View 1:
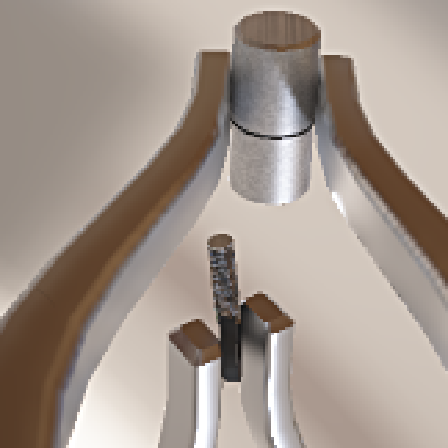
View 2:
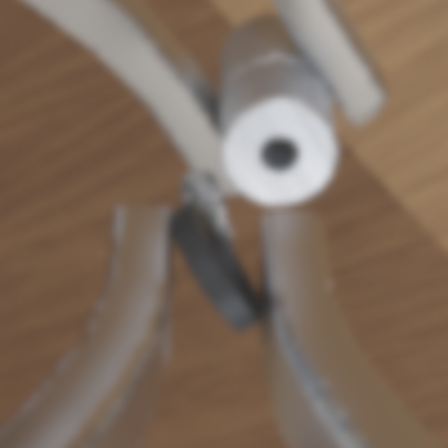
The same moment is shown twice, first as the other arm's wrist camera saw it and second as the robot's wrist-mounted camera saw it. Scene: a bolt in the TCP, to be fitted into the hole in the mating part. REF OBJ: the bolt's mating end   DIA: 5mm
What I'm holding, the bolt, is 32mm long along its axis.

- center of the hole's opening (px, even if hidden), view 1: [269, 182]
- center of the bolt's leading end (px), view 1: [220, 240]
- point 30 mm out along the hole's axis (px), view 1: [262, 306]
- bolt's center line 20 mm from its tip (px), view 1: [229, 324]
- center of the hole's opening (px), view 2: [279, 154]
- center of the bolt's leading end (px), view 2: [199, 186]
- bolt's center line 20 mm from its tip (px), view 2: [213, 252]
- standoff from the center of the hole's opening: 9.8 mm
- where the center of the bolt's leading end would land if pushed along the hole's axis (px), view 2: [200, 153]
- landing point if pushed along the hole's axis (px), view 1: [221, 197]
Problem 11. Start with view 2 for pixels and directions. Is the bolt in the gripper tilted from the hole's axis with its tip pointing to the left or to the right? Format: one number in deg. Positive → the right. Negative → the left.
-5
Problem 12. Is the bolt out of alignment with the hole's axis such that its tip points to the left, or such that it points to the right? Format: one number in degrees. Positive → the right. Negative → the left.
-5
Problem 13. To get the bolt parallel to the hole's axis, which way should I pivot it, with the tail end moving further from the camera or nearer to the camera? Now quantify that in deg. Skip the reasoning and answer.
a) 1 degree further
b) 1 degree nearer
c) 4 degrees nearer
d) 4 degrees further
d
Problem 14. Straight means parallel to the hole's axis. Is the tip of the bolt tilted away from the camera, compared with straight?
Yes
